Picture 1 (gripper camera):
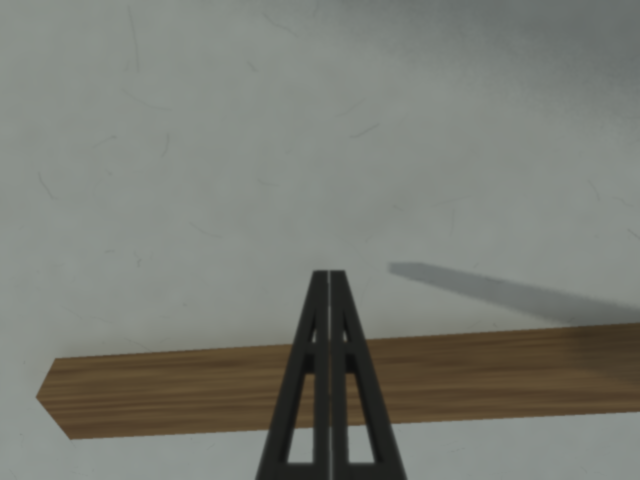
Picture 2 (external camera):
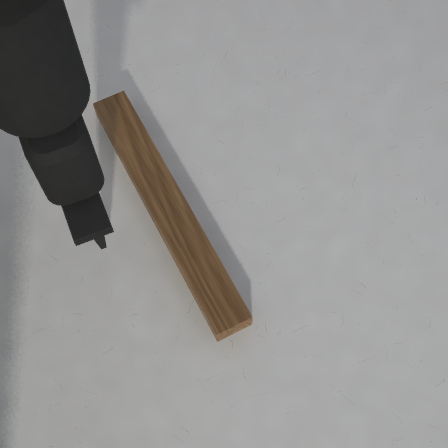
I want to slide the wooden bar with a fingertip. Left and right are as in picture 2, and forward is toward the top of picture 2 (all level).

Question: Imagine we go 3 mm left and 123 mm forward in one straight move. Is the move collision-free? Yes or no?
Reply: No
